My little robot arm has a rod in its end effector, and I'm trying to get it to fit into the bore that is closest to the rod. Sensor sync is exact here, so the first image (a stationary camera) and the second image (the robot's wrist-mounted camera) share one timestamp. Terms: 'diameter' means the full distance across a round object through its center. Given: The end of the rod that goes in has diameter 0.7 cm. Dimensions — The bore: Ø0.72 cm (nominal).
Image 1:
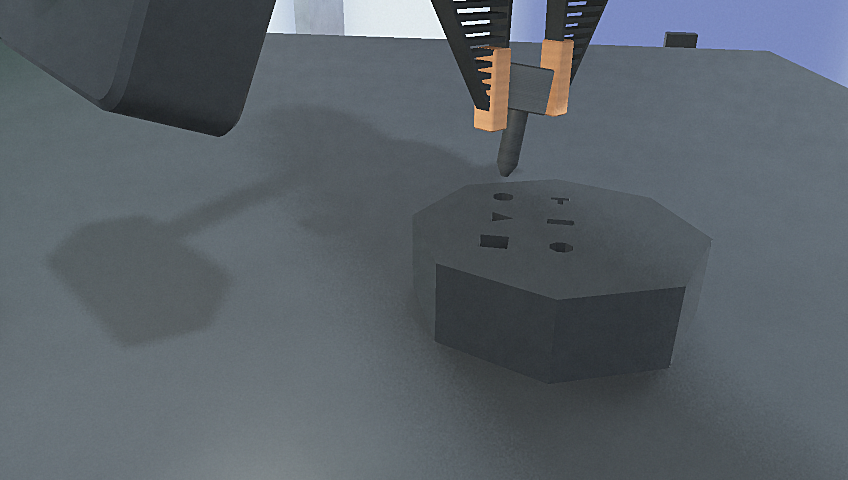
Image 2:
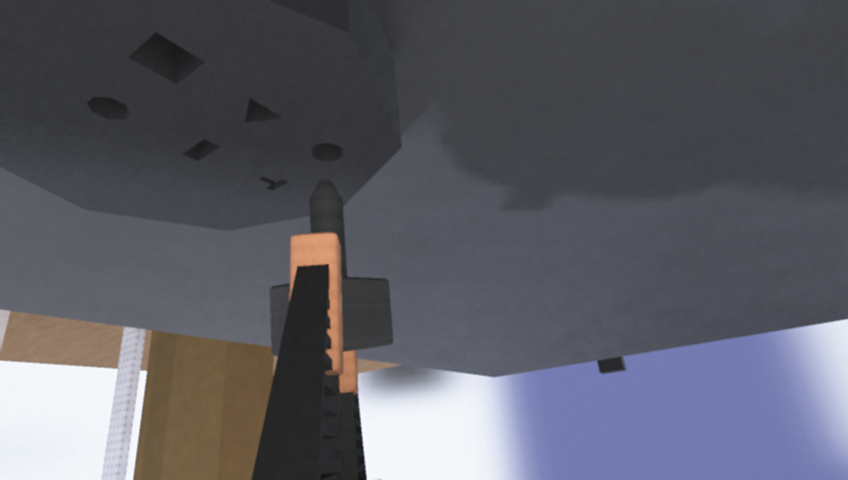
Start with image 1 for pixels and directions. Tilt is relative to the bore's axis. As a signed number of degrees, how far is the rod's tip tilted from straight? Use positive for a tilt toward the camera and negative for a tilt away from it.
+11°
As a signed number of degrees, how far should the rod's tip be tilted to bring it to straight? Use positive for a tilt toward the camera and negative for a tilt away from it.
-11°
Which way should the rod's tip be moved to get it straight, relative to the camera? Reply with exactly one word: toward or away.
away
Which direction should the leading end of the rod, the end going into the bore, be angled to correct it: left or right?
right
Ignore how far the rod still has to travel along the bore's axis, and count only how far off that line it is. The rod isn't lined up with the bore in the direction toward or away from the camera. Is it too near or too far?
Too near
